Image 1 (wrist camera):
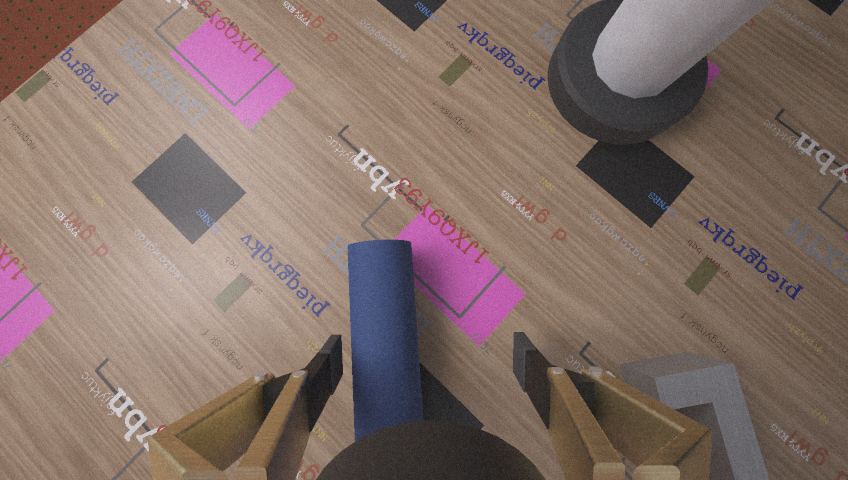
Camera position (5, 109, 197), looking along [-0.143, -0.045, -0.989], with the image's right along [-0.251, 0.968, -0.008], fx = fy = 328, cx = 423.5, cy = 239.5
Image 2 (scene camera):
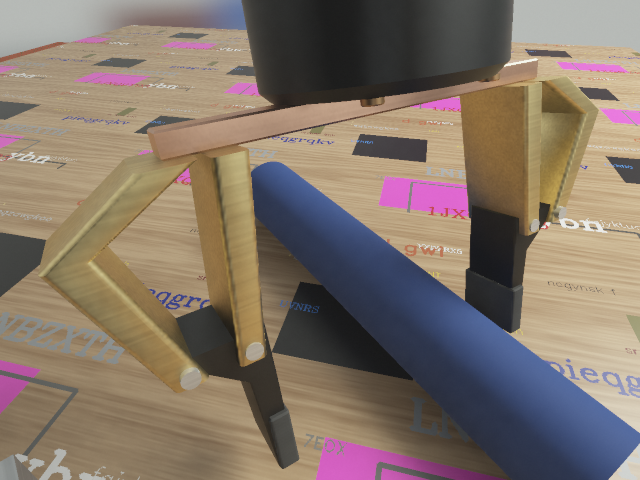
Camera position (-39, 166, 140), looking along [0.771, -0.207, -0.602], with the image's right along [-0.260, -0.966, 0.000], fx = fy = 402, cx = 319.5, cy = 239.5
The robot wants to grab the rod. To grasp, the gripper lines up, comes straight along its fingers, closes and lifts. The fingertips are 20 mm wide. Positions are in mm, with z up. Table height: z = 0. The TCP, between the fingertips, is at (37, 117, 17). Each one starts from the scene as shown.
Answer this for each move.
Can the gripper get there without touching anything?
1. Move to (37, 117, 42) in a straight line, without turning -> Yes.
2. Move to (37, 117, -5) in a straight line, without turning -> No.
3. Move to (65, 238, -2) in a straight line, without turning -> No.
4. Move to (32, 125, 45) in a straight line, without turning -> Yes.
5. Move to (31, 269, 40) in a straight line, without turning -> No.
